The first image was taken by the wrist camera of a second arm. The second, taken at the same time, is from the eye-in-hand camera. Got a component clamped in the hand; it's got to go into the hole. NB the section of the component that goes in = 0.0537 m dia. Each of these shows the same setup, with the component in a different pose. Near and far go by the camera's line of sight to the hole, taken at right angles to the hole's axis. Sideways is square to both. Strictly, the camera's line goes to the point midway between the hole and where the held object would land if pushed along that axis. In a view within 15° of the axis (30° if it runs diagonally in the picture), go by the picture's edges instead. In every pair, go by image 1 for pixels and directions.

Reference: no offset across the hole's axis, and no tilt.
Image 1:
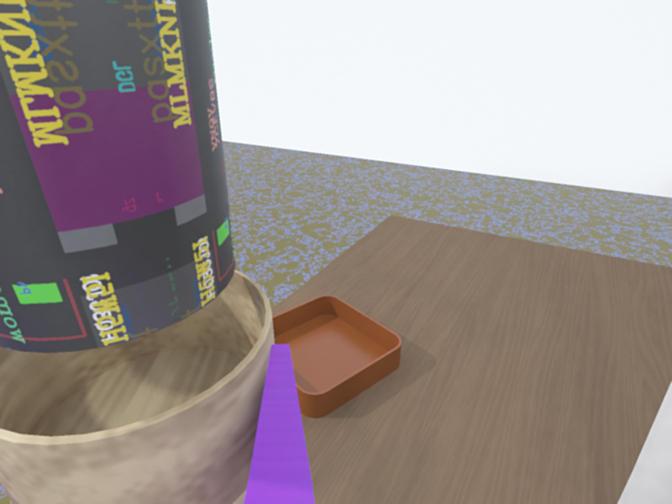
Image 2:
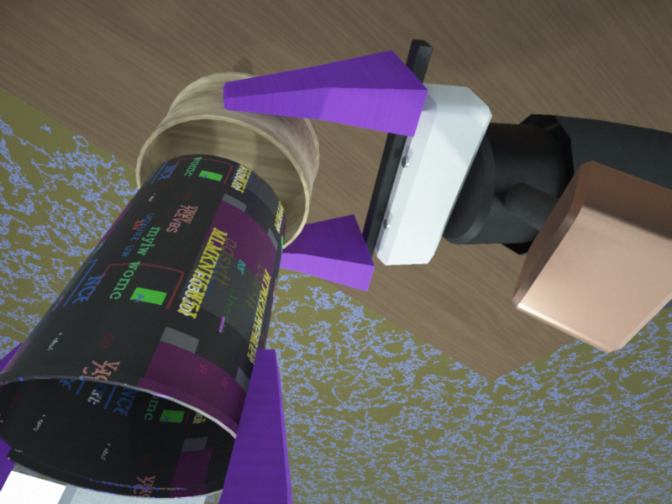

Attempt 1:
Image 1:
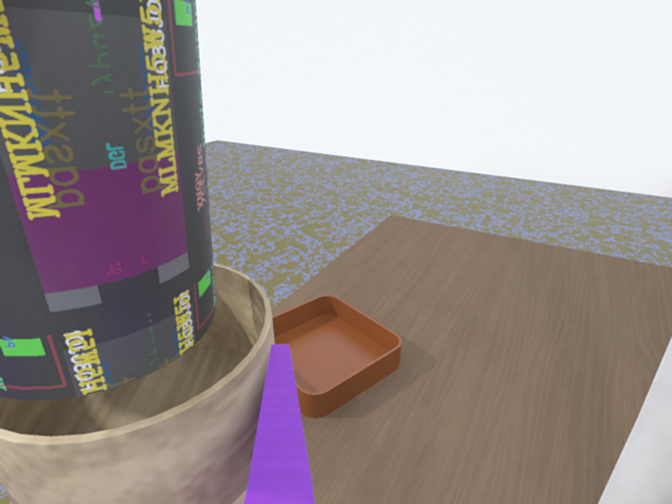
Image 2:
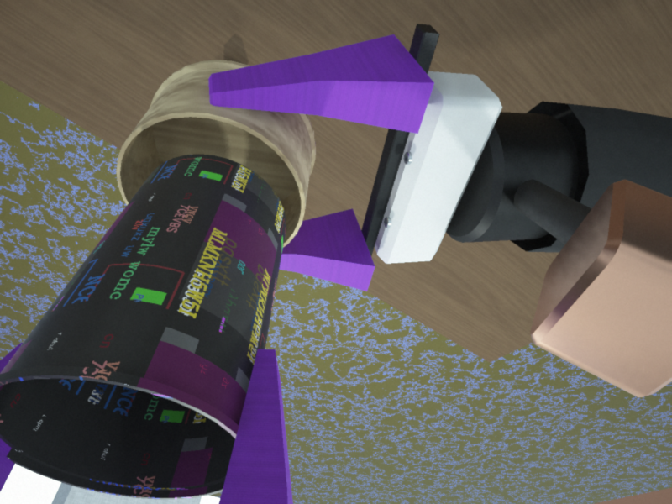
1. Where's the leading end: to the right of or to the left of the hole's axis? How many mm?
Left, 5.8 mm
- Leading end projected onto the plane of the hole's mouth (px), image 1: x=103, y=328

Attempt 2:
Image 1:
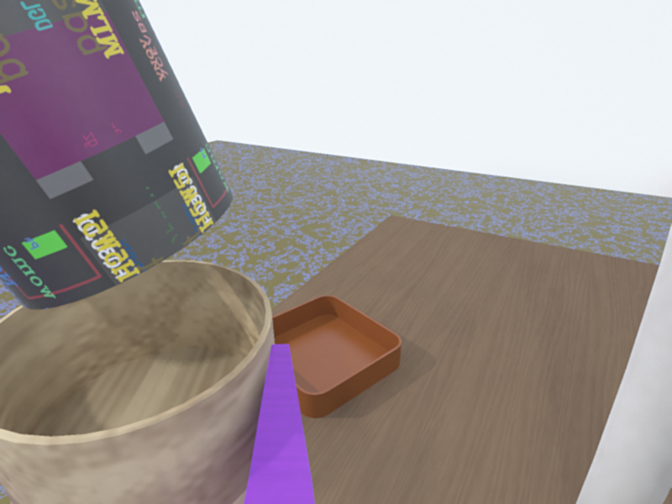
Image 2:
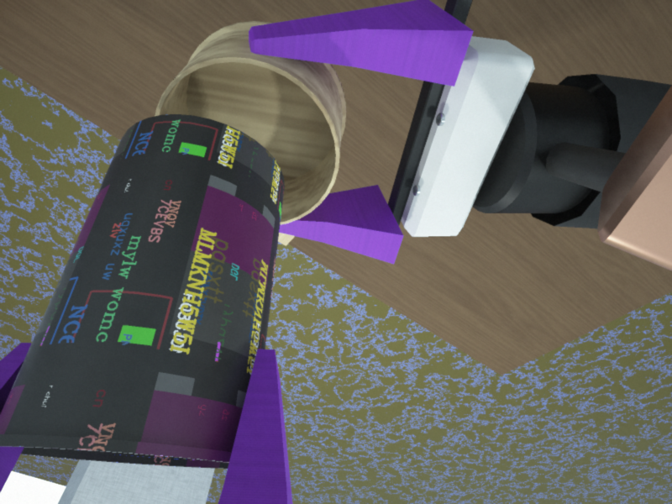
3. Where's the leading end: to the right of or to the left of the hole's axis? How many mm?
Right, 5.4 mm
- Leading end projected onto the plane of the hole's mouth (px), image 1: x=148, y=300

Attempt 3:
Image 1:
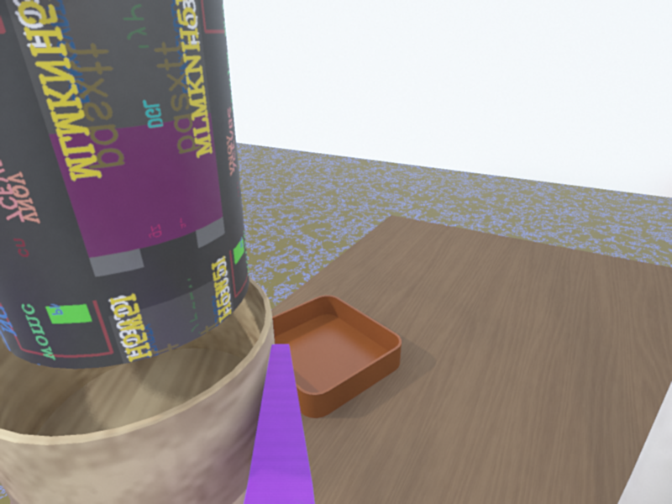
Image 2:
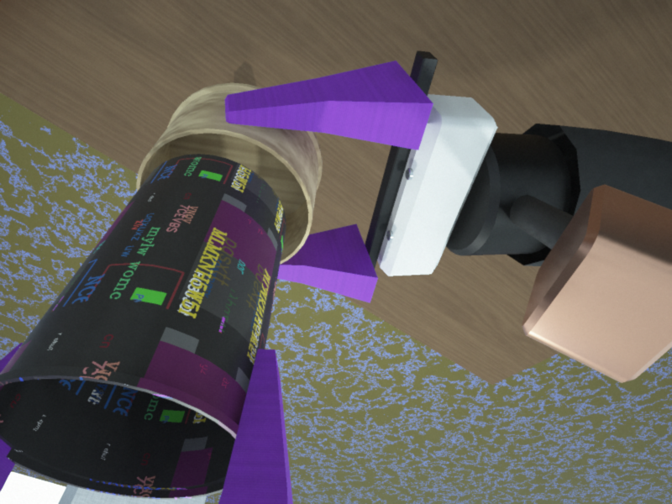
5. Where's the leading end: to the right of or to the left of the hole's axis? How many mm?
Right, 3.0 mm
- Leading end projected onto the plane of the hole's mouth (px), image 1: x=143, y=320

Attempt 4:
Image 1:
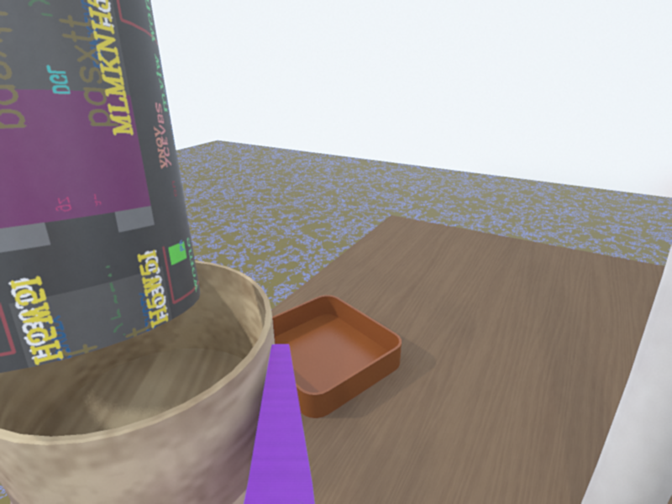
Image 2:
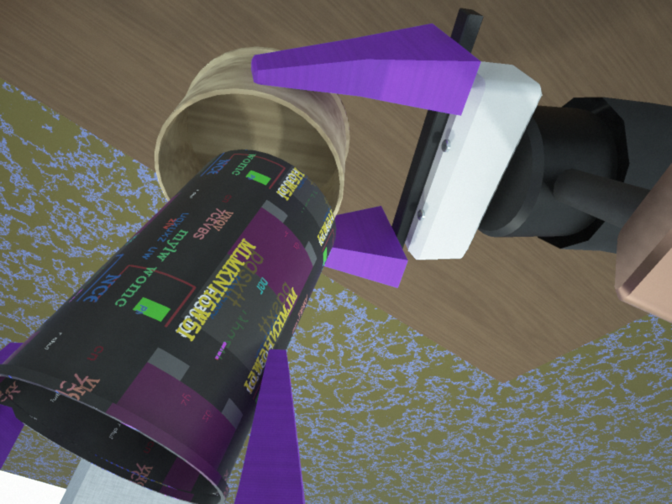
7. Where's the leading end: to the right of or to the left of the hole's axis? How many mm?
Left, 10.3 mm
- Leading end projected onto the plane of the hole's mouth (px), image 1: x=85, y=344

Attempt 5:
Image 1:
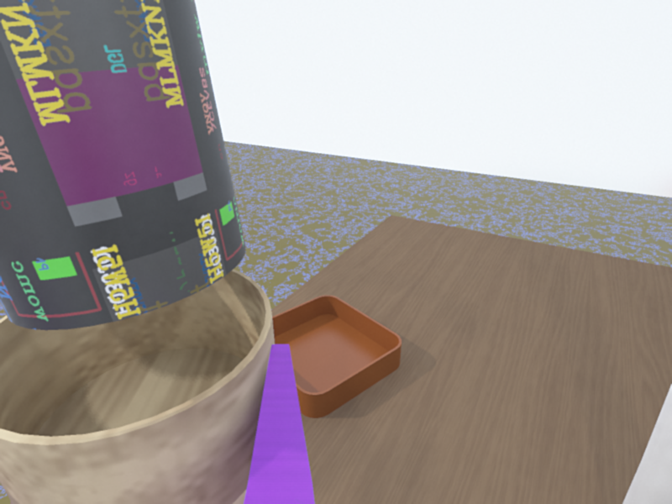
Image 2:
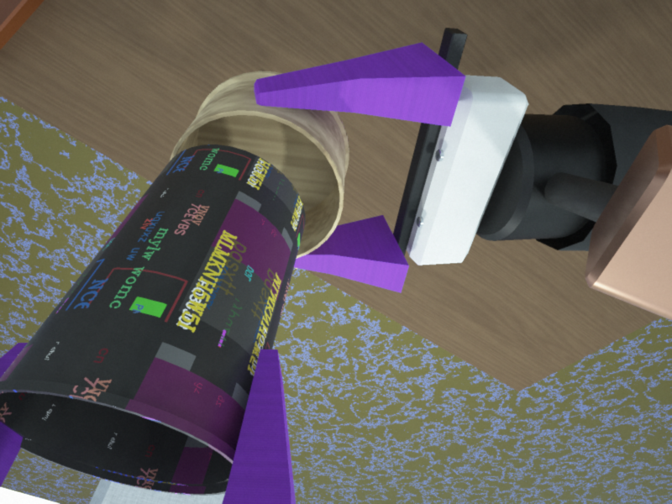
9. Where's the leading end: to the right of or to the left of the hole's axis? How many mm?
Right, 4.4 mm
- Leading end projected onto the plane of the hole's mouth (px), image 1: x=147, y=310
